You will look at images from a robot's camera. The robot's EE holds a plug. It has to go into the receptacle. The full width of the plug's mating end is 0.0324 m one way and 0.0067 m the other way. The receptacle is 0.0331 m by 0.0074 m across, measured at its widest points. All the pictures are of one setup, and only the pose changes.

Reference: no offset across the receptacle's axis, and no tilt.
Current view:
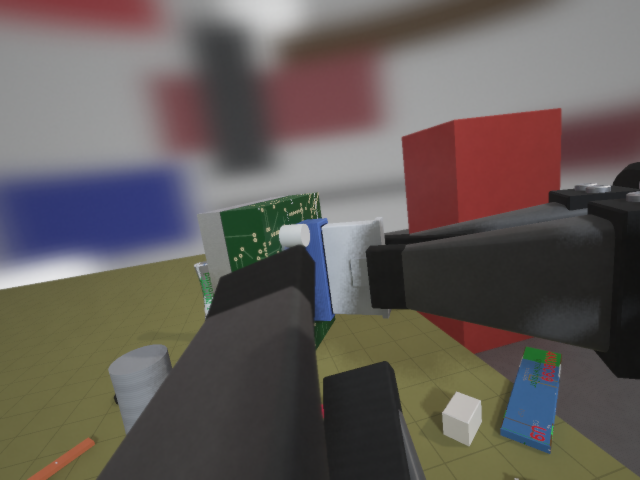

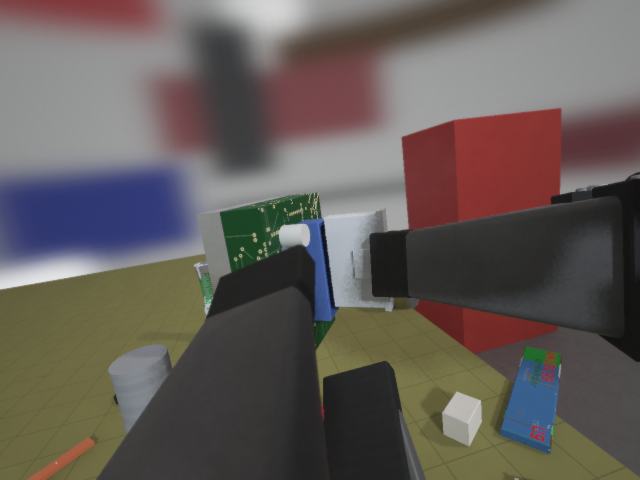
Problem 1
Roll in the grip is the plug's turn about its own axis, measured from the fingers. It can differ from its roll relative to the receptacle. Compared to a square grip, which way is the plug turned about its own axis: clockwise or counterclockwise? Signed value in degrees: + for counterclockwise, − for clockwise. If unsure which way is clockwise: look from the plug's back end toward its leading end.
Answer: 9
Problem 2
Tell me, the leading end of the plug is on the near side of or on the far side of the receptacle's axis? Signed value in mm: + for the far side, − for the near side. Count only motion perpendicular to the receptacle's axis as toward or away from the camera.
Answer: -1
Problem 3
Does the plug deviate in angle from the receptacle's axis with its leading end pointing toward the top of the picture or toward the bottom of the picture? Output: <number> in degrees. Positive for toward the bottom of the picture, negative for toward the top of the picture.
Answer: 0
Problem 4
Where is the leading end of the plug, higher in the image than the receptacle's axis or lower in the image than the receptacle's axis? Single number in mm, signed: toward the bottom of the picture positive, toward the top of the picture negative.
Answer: -3
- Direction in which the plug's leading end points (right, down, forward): [-0.93, 0.05, 0.36]
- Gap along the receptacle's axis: 1 mm

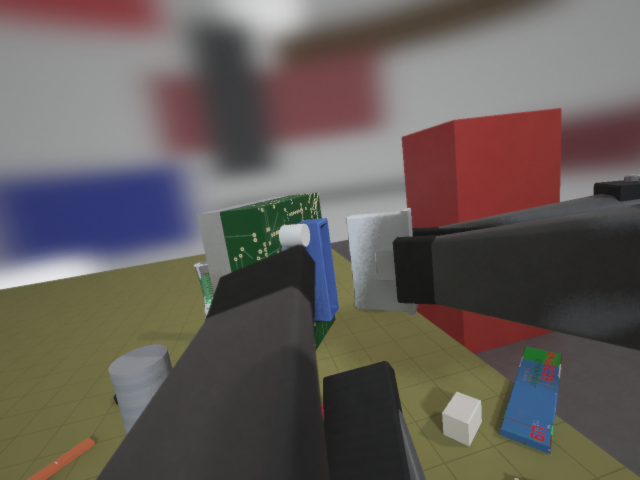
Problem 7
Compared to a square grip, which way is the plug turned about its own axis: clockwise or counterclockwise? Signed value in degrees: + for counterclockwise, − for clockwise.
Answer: 0
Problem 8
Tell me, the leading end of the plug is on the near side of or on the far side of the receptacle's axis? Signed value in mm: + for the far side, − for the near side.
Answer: -1
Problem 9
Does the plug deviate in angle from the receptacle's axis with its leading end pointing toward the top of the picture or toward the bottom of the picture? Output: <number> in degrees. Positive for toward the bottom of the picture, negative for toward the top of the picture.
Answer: -1
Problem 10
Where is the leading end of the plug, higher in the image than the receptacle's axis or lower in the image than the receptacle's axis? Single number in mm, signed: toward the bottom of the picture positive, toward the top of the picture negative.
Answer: -2
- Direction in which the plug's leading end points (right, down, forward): [-0.91, 0.04, 0.42]
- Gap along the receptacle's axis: 9 mm

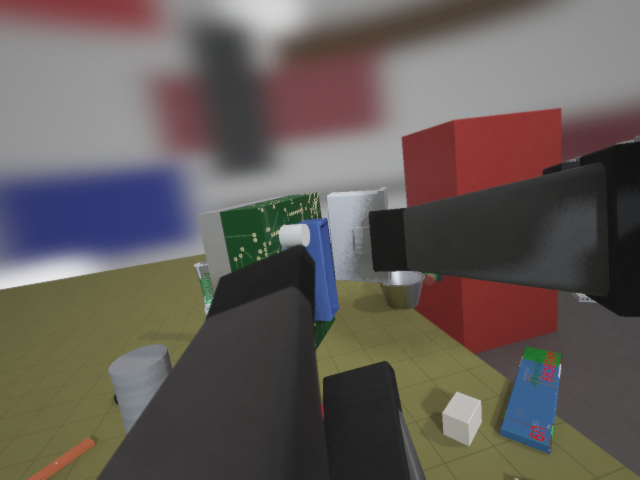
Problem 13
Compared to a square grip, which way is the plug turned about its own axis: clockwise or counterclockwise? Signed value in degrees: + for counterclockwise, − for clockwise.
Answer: 12
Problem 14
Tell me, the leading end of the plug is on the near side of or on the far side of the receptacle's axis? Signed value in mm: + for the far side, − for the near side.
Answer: 3
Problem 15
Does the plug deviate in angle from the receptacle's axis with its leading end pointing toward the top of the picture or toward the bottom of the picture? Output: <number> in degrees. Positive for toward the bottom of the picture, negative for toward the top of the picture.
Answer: -3
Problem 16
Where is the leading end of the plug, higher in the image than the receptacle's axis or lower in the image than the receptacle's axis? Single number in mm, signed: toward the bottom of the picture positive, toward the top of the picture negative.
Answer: -12
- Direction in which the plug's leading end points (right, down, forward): [-0.93, 0.00, 0.35]
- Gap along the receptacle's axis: 1 mm
